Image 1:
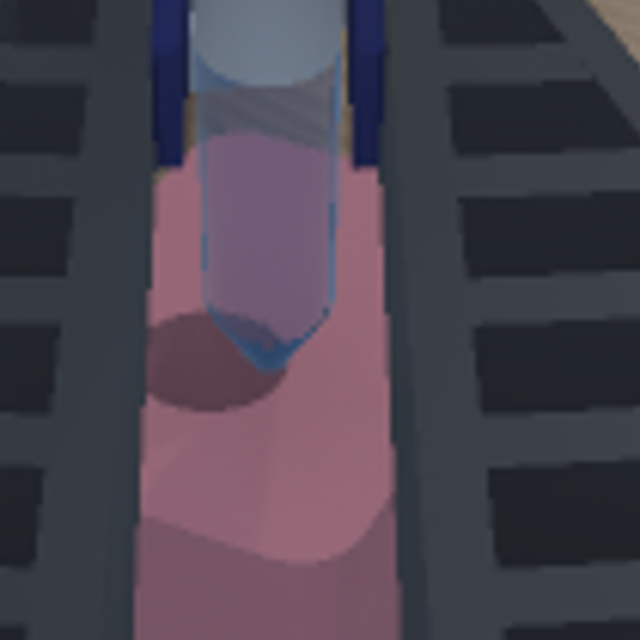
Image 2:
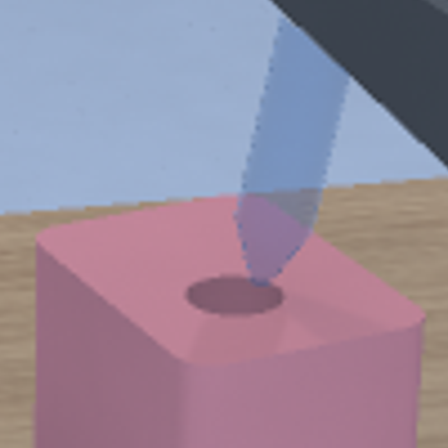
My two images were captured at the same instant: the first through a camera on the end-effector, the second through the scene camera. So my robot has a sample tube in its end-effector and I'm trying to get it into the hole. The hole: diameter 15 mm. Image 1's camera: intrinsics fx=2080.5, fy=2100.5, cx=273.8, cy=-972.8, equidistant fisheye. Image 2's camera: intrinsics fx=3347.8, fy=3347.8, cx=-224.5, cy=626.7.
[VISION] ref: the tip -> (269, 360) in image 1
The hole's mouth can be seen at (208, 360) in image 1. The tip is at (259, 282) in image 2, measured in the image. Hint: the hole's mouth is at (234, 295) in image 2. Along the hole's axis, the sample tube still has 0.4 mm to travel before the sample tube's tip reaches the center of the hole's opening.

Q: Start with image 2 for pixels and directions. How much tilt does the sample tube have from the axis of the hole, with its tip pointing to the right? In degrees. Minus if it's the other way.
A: -10
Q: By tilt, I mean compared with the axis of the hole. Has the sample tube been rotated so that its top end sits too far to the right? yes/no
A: yes
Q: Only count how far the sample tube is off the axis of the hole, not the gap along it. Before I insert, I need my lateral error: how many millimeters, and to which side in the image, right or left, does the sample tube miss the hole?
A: 3.7 mm, right
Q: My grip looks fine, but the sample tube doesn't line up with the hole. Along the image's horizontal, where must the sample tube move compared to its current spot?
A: To the left of it.
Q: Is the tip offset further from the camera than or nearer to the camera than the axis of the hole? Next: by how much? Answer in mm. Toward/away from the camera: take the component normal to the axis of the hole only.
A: further, 4.4 mm
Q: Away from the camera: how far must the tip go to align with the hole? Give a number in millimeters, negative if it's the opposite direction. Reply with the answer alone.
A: -4.4
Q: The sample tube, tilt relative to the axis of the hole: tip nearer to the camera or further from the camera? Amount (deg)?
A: further, 7°
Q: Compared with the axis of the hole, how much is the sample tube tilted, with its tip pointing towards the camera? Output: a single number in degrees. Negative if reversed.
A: -7
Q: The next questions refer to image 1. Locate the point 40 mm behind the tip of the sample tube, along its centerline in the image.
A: (268, 74)
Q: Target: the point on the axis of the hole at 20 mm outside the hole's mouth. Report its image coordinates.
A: (204, 198)
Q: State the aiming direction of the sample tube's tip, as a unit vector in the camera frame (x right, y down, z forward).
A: [0.00, 0.96, 0.29]
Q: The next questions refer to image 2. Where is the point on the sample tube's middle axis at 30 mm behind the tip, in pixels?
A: (301, 107)
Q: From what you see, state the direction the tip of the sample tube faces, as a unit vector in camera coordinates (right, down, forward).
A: [-0.12, 0.79, 0.60]
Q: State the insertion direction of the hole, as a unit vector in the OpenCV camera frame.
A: [0.03, 0.87, 0.49]
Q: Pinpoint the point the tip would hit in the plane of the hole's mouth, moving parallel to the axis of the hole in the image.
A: (259, 284)
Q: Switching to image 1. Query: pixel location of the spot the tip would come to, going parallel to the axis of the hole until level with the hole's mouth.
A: (269, 364)
